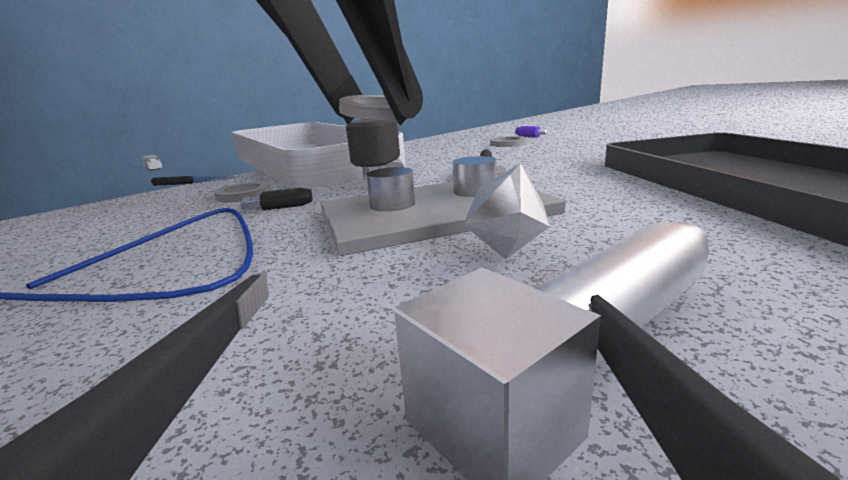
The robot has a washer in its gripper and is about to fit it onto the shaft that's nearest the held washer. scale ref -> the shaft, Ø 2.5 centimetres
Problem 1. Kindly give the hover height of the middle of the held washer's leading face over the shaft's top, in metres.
0.0308
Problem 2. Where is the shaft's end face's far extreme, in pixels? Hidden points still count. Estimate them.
[388, 167]
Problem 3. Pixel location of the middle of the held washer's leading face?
[379, 112]
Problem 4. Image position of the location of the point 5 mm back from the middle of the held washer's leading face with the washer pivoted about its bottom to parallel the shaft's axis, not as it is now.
[378, 102]
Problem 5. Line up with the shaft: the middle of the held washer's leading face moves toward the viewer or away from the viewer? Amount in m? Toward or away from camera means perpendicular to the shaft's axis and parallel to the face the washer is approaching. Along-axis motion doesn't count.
Can't tell exactly from this view: somewhere between 0.0060 m toward and 0.0050 m away. I'd look again from closer, or from another side.
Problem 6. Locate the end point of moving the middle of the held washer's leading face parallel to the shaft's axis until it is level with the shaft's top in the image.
[385, 173]
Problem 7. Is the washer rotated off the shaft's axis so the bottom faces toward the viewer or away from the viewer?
away
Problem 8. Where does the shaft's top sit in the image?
[389, 172]
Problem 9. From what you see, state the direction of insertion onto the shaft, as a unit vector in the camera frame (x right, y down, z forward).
[0.07, 0.93, 0.37]
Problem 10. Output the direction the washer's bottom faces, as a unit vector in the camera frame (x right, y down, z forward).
[-0.05, 0.89, 0.46]
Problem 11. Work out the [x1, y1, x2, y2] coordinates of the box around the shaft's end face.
[366, 167, 412, 177]
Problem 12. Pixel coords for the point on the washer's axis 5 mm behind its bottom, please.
[379, 102]
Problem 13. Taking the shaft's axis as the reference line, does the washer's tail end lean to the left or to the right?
right
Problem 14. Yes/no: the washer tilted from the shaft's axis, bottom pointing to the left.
yes
